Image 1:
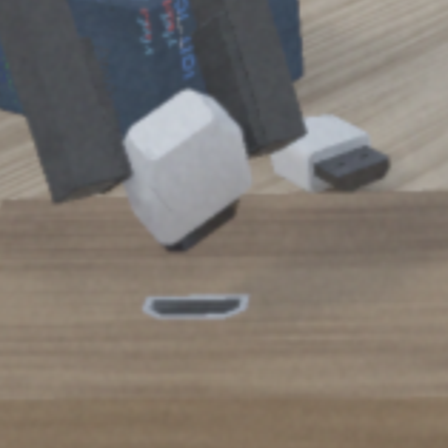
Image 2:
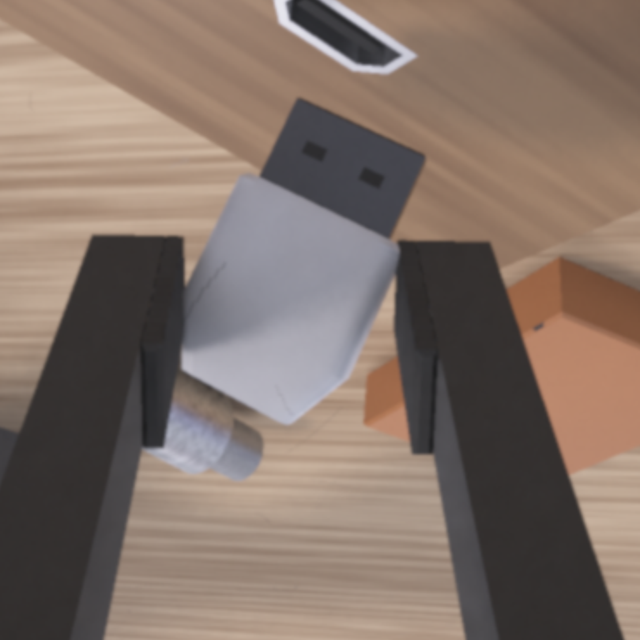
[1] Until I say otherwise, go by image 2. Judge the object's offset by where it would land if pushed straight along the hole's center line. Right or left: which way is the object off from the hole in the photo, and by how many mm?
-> Right, 3.4 mm

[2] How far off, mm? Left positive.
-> -3.4 mm

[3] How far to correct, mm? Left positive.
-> 3.4 mm

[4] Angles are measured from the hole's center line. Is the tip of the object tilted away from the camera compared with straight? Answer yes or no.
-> no

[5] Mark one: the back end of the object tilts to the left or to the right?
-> left

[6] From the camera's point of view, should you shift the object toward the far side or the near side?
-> The far side
